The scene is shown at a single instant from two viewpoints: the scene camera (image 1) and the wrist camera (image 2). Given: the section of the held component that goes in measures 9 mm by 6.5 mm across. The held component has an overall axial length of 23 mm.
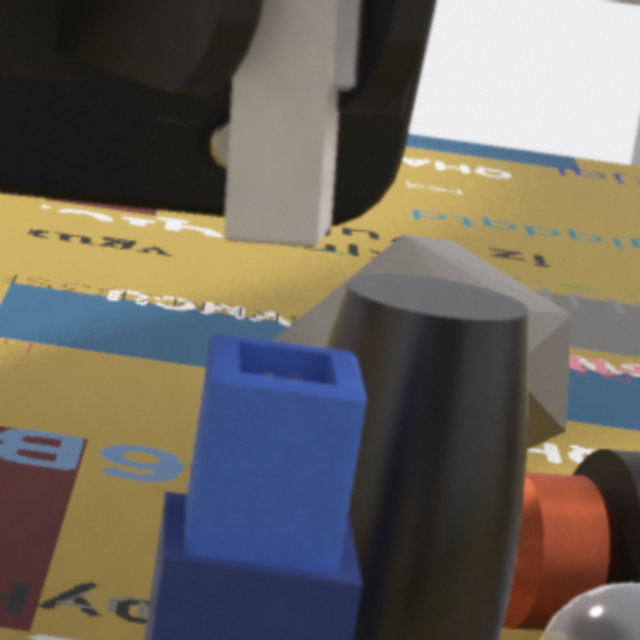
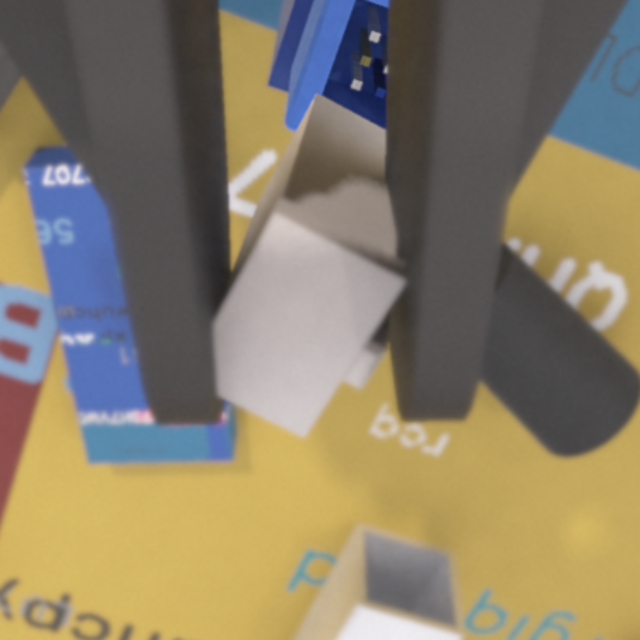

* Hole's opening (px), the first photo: [286, 363]
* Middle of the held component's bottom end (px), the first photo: [278, 235]
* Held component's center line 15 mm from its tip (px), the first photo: [291, 20]
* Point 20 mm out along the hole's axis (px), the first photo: [328, 92]
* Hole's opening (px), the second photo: [378, 71]
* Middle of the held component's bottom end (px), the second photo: [328, 169]
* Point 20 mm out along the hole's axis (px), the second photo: [389, 177]
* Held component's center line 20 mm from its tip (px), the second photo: [297, 299]
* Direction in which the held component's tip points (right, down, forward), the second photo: [0.11, -0.46, 0.88]
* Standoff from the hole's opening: 10 mm
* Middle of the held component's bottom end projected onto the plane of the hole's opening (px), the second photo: [329, 117]
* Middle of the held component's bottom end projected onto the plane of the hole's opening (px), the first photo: [256, 374]

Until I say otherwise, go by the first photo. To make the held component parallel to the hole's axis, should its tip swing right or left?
Left

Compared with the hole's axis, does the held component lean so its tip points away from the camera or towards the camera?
Towards

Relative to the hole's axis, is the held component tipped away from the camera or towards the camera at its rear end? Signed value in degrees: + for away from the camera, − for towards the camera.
2

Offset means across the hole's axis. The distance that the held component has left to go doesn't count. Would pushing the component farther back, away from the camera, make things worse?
No

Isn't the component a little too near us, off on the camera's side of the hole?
Yes

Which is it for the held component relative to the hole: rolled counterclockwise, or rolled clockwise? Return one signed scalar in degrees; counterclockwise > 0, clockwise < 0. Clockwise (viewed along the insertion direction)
-9

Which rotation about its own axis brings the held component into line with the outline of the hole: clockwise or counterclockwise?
Counterclockwise

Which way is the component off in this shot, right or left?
It's off to the left.

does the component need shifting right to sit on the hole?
yes

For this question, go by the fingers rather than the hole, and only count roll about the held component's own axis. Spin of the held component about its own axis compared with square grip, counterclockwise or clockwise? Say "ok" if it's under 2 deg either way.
Clockwise

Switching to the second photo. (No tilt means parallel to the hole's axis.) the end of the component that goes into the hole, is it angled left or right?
right

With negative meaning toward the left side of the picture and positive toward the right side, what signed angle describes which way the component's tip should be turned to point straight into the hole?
-4°
